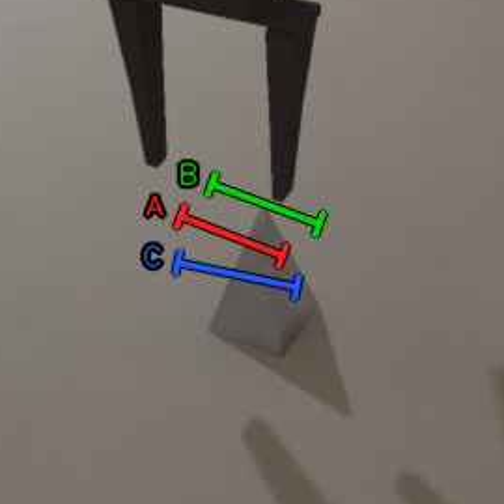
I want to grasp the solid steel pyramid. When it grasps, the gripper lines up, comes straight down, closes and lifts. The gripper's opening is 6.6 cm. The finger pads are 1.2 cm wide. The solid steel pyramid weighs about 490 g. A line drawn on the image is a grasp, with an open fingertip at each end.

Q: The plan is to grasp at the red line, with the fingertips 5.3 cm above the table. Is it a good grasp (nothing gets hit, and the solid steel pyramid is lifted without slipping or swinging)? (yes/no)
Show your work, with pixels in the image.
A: Open fingertips: (180, 216) and (282, 255)
Way in: clear.
The fingers overlap it by 2.6 cm from their tips.
Width at the pads: 1.7 cm
Once gripped, the pads press on it about 15° from head-on.
Weight: about 490 g
Center of mass: (264, 291), 0.1 cm horizontally from the middle of where it's gripped
The pads can hold that.
Answer: yes
